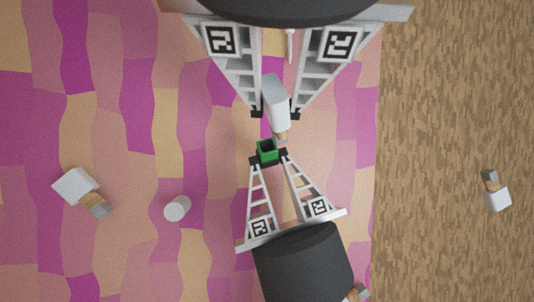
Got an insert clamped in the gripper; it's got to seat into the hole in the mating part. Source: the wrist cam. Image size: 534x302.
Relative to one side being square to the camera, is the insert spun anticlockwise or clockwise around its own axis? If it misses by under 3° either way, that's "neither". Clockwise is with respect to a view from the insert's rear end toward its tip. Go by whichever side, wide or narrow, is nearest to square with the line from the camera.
Anticlockwise
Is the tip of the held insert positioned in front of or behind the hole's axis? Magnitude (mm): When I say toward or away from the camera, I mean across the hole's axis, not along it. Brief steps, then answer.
Tip at [280, 138], hole at [266, 145]
Gap along the axis ≈ 4.8 mm
Pushed straight in, it lands at [280, 142]
Its miss has a component of 3.6 px away from the viewer
Scale that way ≈ 0.86 px/mm
Offset = 3.6 / 0.86 = 4.2 mm
Answer: Behind, 4.2 mm
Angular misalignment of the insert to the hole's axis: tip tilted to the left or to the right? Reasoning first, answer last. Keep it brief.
Tip at [280, 138]
50 mm back along its center line: [273, 97]
If it were straight, that would be at [282, 94]
The difference has a component of 8.8 px to the left
At about 1.44 px/mm, that's 8.8 / 1.44 = 6.1 mm
Its rear end leans asin(6.1 / 50) = 7° that way, so its tip points to the right
Answer: Right
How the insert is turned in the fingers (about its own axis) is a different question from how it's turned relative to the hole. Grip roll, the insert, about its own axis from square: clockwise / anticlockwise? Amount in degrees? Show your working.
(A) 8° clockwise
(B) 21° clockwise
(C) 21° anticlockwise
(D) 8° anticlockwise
Across its tip, its midline runs from [274, 141] to [286, 136]
Square in the fingers, that would run from [273, 139] to [287, 138]
So it's rolled about 21° anticlockwise
Answer: C
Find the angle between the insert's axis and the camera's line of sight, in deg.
35°
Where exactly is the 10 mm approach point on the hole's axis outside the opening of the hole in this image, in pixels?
[266, 139]
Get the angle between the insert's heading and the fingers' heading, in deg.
9°
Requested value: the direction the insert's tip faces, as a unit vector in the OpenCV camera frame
[0.15, 0.52, 0.84]
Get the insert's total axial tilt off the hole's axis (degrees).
8°
